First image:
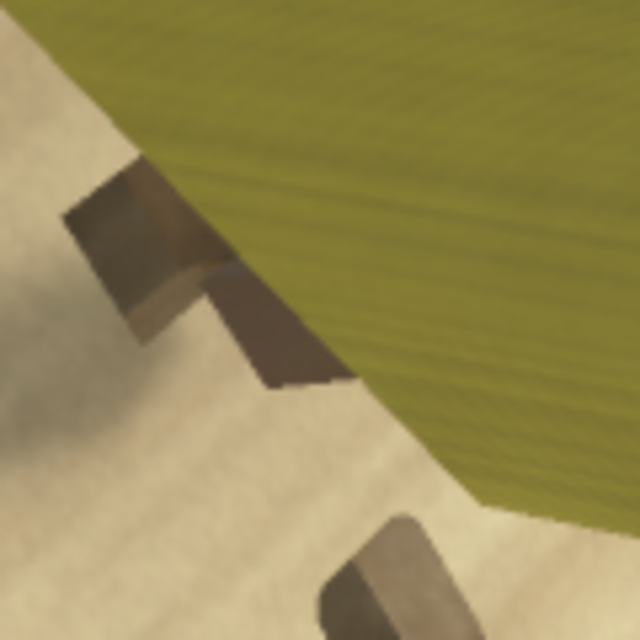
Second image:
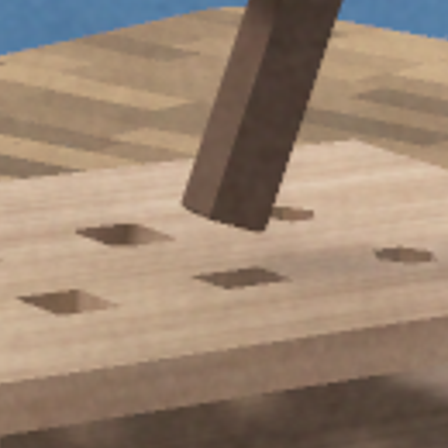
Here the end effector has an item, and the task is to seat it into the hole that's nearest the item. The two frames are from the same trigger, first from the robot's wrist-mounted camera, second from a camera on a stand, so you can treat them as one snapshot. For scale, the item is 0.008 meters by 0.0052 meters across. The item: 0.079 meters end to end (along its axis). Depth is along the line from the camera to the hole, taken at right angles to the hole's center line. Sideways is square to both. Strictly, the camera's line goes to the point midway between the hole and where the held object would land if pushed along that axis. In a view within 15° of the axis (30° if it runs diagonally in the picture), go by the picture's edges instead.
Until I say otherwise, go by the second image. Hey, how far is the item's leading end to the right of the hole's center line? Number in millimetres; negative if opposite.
-2.3

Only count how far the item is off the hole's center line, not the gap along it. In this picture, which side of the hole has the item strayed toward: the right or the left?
It has strayed toward the left.

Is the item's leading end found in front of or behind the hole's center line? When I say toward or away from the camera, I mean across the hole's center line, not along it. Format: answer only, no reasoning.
behind

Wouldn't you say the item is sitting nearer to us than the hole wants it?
No

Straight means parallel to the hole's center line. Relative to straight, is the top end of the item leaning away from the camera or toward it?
It leans 8.6 degrees away from the camera.

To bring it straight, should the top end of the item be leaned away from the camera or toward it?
Lean it 8.6 degrees toward the camera.

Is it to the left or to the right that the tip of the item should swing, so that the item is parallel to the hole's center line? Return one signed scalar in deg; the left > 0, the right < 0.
-16.4

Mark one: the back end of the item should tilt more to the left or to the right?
left
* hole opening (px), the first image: [164, 232]
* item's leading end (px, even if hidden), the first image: [298, 287]
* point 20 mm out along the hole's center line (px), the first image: [507, 132]
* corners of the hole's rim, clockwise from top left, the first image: [59, 216], [186, 119], [261, 246], [141, 348]
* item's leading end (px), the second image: [221, 221]
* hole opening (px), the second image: [241, 278]
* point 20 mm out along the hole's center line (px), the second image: [247, 96]
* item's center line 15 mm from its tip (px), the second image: [265, 89]
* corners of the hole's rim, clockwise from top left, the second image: [189, 276], [257, 266], [293, 279], [225, 289]
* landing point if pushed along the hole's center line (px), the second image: [220, 270]
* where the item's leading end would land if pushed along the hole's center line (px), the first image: [211, 310]

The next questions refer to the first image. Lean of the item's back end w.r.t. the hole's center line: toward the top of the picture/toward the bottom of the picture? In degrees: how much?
2.0° down
